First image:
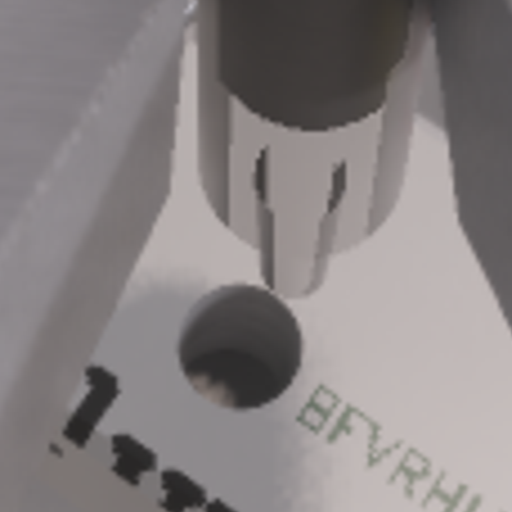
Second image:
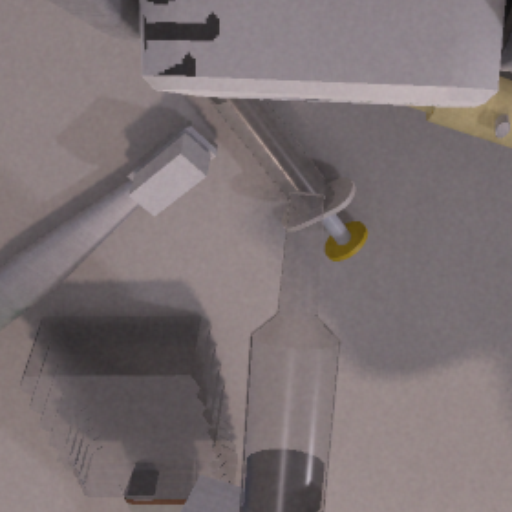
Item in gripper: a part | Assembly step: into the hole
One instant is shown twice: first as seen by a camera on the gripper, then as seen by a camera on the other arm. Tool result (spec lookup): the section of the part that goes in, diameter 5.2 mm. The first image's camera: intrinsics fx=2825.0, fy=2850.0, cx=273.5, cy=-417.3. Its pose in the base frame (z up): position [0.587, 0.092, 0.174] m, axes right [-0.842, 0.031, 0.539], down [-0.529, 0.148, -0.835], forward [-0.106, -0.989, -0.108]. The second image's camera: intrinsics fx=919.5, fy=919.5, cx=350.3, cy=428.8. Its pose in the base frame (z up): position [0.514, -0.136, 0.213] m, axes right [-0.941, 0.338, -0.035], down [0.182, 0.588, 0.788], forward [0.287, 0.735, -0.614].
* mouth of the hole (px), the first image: [240, 345]
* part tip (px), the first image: [293, 265]
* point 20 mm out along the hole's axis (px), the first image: [261, 248]
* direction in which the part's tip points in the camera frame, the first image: [-0.02, 0.53, 0.85]
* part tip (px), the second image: [307, 193]
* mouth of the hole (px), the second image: [303, 99]
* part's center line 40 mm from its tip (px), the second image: [283, 494]
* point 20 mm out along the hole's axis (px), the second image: [299, 264]
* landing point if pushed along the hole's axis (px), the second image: [309, 98]
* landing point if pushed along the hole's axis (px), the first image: [280, 317]
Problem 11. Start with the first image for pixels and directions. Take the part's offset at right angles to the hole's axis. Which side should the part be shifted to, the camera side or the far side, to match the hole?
The camera side, 2.4 mm.
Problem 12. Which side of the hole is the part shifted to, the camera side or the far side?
The far side, 2.4 mm.
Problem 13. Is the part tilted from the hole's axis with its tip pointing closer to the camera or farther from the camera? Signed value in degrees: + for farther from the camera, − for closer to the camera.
-0.8
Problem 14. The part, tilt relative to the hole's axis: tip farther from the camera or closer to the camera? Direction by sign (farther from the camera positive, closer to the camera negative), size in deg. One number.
-0.8
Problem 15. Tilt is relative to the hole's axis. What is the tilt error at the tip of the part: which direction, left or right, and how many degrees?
Right, 3.2°
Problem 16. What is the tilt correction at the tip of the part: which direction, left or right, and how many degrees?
Left, 3.2°
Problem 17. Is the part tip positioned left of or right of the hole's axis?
right
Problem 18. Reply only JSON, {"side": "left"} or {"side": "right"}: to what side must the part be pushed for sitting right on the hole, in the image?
{"side": "left"}
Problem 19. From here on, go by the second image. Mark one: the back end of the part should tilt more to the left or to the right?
right
